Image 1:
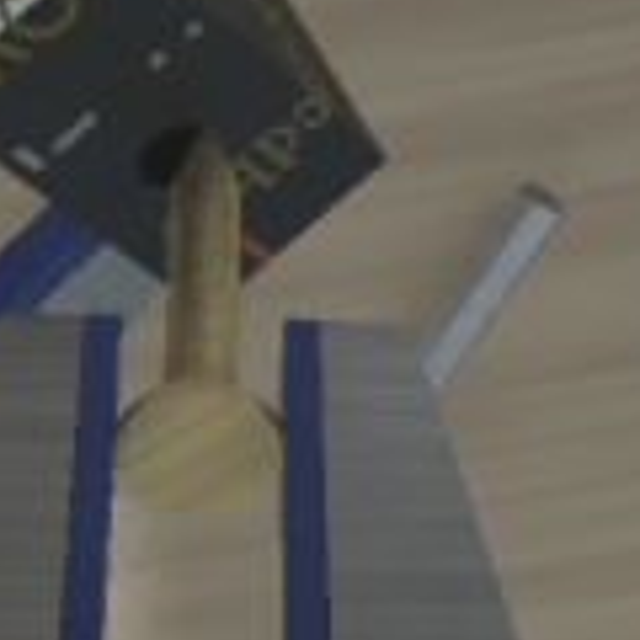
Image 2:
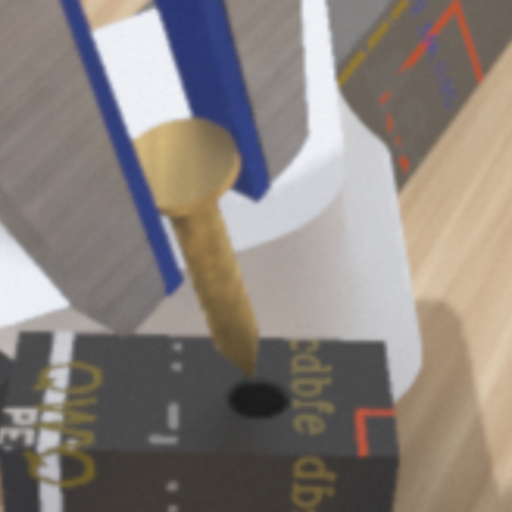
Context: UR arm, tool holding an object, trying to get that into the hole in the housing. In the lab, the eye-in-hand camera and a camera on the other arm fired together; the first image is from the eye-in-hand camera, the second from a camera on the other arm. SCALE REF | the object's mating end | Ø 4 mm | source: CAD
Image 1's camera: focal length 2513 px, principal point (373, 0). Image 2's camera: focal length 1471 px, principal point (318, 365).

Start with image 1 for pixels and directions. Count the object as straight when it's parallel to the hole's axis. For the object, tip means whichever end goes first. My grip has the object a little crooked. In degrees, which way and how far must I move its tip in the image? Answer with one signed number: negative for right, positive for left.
18°
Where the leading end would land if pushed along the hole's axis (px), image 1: (205, 126)

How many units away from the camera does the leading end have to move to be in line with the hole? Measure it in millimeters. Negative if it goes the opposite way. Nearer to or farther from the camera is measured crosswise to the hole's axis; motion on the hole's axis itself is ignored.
+1
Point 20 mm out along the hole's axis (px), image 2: (269, 200)
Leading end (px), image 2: (249, 375)
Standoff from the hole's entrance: 0 mm
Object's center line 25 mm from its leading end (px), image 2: (183, 181)
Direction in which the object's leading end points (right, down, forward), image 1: [-0.04, -0.58, 0.82]
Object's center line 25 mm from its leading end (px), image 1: (199, 426)
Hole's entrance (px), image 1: (180, 160)

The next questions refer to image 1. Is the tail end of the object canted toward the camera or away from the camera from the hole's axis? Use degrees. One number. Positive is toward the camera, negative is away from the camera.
+9

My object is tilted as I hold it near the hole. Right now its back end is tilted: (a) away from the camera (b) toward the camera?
b
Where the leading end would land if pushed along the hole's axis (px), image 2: (249, 377)
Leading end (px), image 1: (206, 129)
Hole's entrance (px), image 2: (258, 397)
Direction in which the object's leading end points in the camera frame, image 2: [0.16, 0.57, 0.80]

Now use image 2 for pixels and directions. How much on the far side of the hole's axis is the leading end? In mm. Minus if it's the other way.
+3

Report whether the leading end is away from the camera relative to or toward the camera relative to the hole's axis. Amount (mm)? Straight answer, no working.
Away, 3 mm
